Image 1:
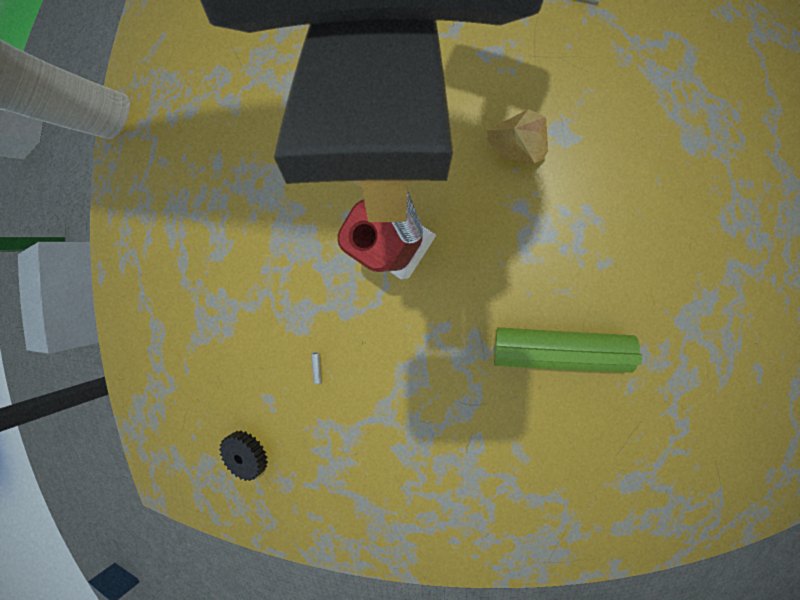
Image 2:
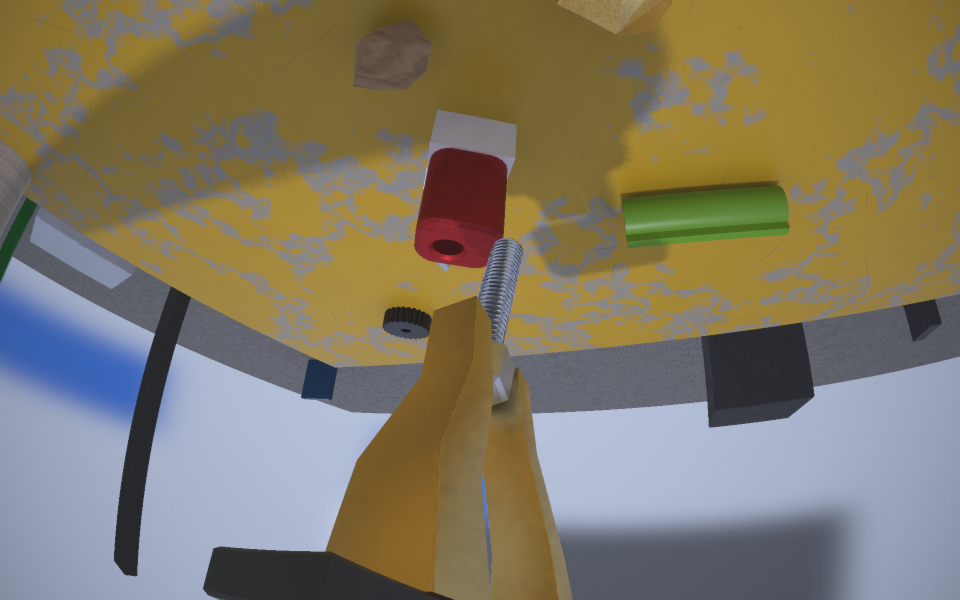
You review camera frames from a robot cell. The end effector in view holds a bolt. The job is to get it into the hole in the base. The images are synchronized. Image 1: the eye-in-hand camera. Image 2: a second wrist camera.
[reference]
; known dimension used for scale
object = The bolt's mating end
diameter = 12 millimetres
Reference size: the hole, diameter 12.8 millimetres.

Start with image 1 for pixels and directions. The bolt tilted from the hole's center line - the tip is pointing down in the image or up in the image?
down
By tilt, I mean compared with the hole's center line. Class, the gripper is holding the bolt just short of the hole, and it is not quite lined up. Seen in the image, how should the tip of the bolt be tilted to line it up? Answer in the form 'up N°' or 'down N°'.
up 20°
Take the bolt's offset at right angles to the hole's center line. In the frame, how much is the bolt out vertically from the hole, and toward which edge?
8.2 mm, toward the top edge
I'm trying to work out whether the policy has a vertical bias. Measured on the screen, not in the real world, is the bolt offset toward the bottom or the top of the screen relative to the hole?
Top
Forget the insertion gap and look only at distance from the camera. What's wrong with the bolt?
Too close to the camera.
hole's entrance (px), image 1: (362, 235)
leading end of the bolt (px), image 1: (411, 232)
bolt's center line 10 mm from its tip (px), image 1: (406, 223)
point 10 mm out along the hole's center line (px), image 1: (355, 234)
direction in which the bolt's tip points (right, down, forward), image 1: [0.23, 0.27, 0.94]
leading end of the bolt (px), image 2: (508, 249)
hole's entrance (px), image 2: (447, 250)
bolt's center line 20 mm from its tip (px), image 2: (498, 285)
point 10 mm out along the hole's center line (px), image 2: (444, 271)
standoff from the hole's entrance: 4.5 mm
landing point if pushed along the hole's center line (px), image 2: (508, 239)
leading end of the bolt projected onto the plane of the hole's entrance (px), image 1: (413, 233)
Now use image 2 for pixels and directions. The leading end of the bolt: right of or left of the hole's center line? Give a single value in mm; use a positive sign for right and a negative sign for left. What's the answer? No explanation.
23.3
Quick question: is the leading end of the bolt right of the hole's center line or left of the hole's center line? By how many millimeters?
23.3 mm right
